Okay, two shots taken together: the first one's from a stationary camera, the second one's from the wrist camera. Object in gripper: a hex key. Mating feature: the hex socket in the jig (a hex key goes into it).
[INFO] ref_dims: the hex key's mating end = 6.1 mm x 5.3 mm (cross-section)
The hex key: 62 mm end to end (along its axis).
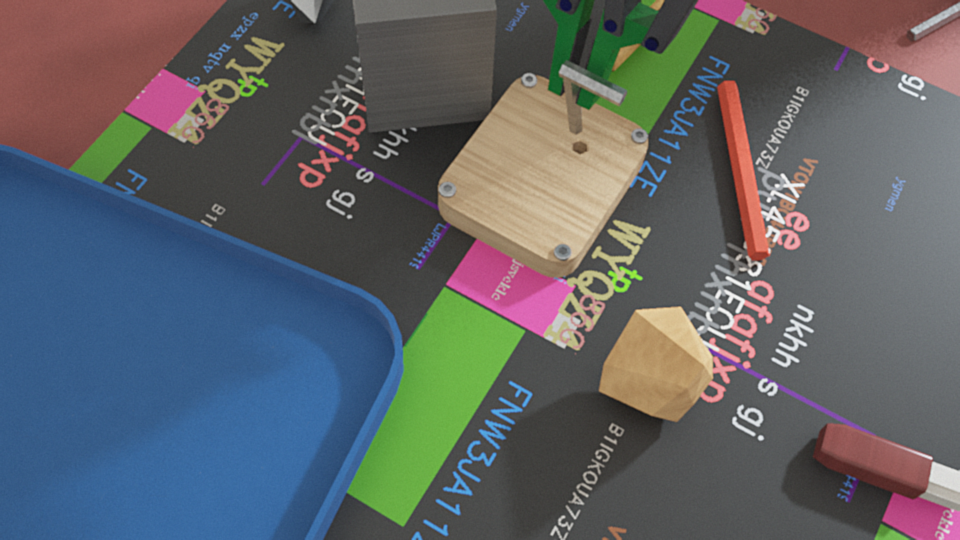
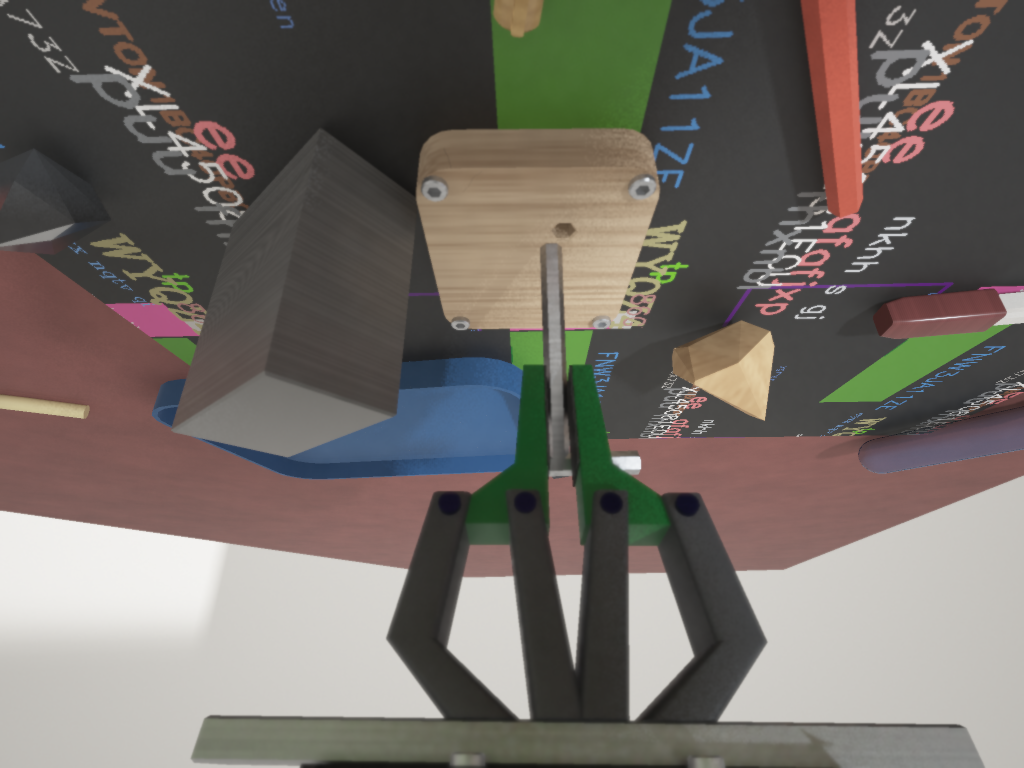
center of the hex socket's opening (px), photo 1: [579, 146]
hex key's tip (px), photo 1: [576, 128]
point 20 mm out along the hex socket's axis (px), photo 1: [585, 117]
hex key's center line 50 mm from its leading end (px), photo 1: [571, 81]
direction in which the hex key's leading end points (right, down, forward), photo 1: [0.12, 0.20, 0.97]
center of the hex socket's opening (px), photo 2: [563, 232]
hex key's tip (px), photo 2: [550, 246]
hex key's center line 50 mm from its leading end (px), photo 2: [557, 429]
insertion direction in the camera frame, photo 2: [0.00, -0.91, 0.42]
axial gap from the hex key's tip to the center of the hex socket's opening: 7.0 mm
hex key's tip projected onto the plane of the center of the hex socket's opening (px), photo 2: [549, 226]
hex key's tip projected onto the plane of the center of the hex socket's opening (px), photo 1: [574, 138]
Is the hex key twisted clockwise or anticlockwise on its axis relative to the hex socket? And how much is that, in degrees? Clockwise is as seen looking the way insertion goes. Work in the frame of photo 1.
anticlockwise, 0.2°
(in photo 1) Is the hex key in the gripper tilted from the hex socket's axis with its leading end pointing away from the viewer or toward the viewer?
away
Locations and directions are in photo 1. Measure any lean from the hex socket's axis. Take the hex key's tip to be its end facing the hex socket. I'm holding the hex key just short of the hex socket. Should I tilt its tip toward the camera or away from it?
Toward the camera.
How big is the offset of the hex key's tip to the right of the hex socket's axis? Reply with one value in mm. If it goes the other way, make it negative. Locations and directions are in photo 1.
-2.9
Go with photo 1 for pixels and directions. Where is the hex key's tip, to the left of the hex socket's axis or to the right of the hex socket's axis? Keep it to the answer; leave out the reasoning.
left
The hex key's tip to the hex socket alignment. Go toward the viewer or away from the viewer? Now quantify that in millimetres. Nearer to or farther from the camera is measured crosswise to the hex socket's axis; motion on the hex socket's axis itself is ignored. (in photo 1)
toward, 3.6 mm
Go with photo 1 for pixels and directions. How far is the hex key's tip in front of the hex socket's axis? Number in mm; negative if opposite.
-3.6
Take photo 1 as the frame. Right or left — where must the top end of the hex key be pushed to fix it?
It must be pushed to the right.
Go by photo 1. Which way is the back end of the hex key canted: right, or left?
It's canted left.
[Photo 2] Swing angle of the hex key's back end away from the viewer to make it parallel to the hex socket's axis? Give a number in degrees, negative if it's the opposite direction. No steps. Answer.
-18.2
